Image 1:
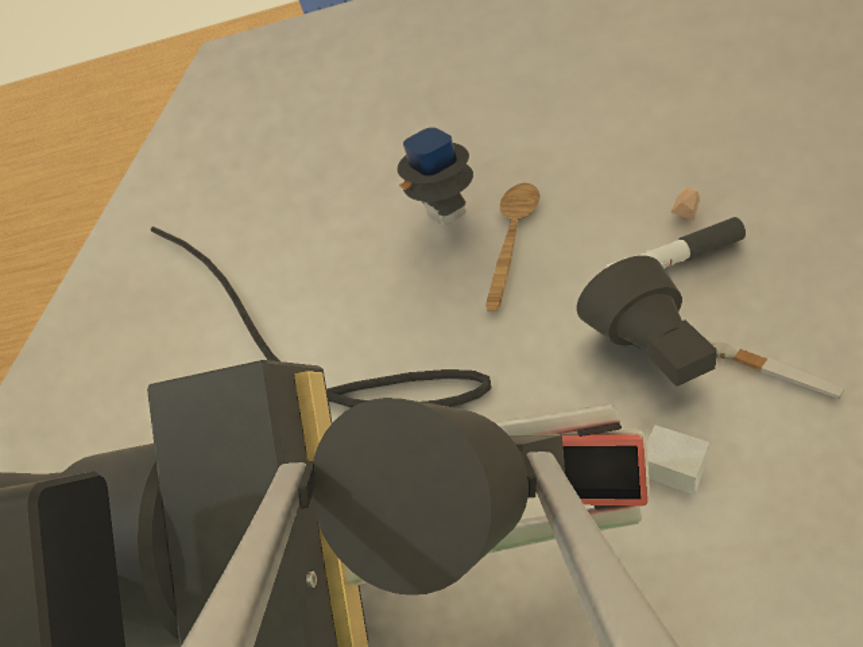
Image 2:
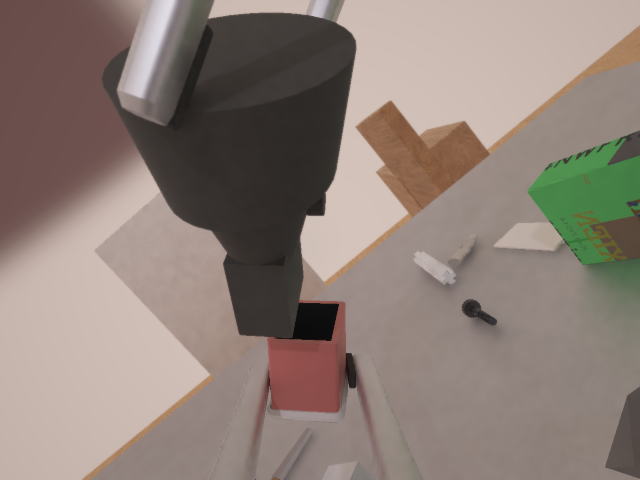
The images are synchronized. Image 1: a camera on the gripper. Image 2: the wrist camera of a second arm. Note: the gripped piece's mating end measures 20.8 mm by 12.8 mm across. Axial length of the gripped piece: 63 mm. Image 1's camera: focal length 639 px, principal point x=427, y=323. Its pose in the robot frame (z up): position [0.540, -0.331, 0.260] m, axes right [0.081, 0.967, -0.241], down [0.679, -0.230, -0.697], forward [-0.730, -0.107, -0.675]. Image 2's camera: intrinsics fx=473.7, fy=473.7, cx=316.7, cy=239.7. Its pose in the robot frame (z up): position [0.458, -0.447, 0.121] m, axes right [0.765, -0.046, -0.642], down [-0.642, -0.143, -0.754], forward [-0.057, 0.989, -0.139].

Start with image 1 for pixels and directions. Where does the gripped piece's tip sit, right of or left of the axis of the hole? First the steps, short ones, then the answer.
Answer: Tip at x=533, y=456, hole at x=598, y=472
Gap along the axis ≈ 12.5 mm
Pushed straight in, it lands at x=538, y=452
Its miss has a component of 59.6 px left
Scale that way ≈ 3.32 px/mm
Offset = 59.6 / 3.32 = 18.0 mm
Answer: left
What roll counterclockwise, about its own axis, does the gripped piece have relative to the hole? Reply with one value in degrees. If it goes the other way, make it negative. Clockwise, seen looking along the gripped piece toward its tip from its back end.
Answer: 1
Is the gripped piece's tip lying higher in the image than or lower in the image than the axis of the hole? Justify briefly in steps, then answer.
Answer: Tip at x=533, y=456, hole at x=598, y=472
Gap along the axis ≈ 12.5 mm
Pushed straight in, it lands at x=538, y=452
Its miss has a component of 17.5 px up in the image
Scale that way ≈ 3.3 px/mm
Offset = 17.5 / 3.3 = 5.3 mm
Answer: higher
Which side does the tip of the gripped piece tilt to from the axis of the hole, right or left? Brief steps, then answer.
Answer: Tip at x=533, y=456
50 mm back along its center line: x=428, y=484
If it were straight, that would be at x=503, y=480
The difference has a component of 78.6 px left
At about 4.32 px/mm, that's 78.6 / 4.32 = 18.2 mm
Its back end leans asin(18.2 / 50) = 21° that way, so its tip points right
Answer: right
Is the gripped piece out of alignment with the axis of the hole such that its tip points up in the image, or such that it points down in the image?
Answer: up
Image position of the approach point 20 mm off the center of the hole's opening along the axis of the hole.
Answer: x=595, y=481
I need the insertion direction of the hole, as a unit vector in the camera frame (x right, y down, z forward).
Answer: [0.29, 0.10, 0.95]
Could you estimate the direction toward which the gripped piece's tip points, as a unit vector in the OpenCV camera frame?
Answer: [0.62, 0.04, 0.79]
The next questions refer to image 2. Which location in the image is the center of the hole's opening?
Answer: x=309, y=319
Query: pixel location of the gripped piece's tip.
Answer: x=273, y=306
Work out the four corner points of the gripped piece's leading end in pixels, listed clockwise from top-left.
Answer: x=258, y=278, x=302, y=280, x=291, y=338, x=241, y=335
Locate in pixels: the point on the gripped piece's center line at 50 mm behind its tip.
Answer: x=245, y=122
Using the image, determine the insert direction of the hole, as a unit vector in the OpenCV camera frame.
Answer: [0.03, 0.95, 0.30]
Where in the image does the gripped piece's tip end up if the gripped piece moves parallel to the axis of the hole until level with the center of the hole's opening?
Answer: x=276, y=350
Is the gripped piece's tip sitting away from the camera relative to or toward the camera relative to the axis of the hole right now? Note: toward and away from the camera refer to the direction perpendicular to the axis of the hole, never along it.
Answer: toward
